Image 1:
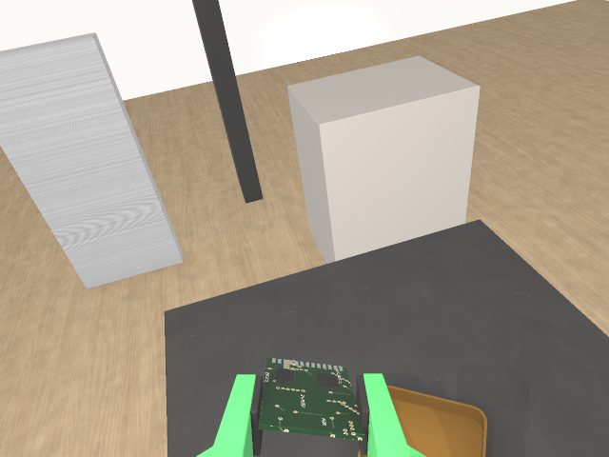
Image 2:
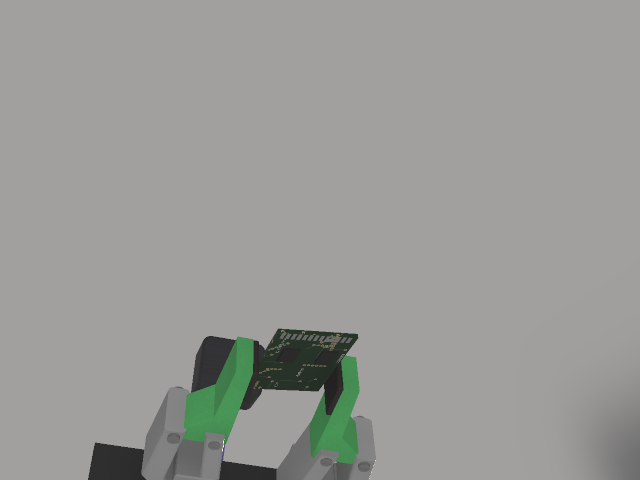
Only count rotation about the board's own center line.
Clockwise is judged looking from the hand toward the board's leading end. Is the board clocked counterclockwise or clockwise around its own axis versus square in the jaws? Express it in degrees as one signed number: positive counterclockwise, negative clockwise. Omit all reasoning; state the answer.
-8.7

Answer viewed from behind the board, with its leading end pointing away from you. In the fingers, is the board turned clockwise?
yes

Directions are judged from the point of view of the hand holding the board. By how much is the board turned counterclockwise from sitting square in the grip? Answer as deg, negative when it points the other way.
-8.7

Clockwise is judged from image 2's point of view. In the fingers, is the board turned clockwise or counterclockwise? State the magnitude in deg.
counterclockwise, 8.7°
